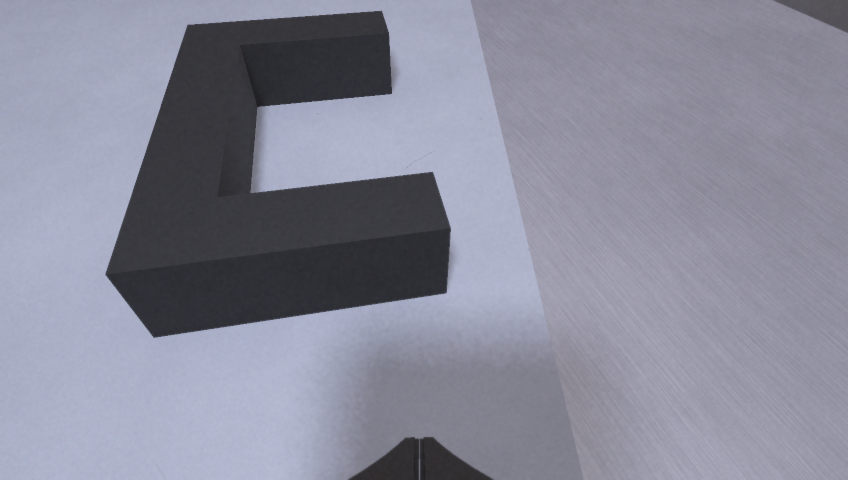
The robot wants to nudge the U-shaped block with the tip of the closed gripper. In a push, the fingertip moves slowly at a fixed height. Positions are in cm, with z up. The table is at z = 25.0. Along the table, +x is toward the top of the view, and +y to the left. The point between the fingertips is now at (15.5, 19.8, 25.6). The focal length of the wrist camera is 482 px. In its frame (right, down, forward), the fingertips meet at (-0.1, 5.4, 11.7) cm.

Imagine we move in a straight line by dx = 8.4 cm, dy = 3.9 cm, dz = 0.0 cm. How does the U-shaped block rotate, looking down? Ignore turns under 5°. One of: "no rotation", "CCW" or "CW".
no rotation

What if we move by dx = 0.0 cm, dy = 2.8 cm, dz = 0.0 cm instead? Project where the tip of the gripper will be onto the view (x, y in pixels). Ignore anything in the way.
(301, 462)
